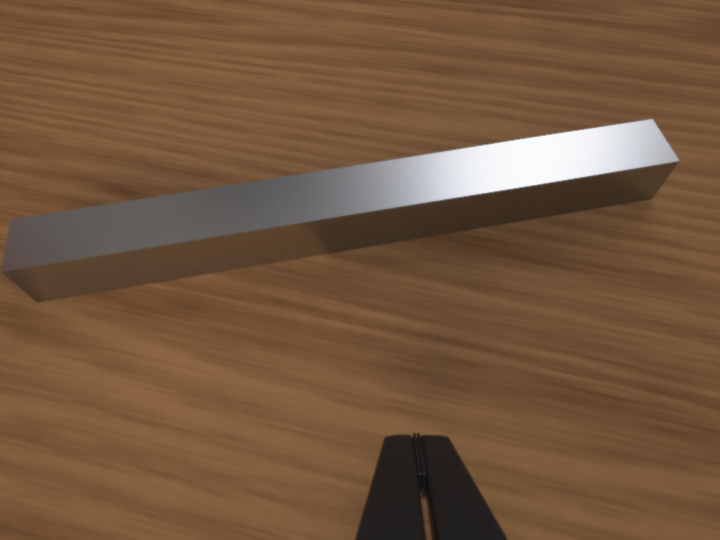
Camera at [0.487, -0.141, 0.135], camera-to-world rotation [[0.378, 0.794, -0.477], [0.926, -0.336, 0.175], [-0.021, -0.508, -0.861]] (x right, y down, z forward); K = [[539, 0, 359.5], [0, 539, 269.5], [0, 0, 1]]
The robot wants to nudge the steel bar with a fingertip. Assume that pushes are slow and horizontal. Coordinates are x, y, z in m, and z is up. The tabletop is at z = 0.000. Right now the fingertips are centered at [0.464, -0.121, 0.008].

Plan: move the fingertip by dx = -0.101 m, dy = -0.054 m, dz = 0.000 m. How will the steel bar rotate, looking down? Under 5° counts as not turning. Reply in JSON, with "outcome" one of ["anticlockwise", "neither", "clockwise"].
{"outcome": "clockwise"}

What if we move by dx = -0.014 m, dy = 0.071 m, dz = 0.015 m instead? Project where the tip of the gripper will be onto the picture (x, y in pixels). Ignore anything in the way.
[660, 262]

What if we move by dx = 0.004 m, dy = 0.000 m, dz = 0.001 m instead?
[423, 457]

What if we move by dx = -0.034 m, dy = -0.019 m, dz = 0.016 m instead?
[282, 318]

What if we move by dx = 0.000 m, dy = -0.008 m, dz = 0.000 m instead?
[385, 456]
